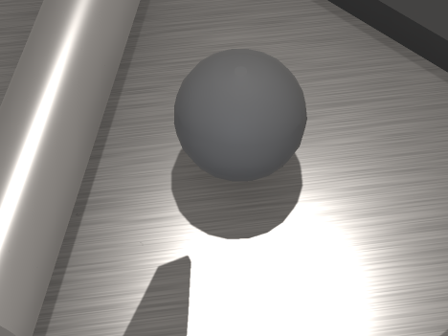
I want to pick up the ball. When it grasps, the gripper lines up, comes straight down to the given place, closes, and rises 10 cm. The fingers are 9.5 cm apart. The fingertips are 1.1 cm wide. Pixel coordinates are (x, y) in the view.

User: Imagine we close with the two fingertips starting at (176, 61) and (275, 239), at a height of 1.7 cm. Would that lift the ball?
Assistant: Yes.
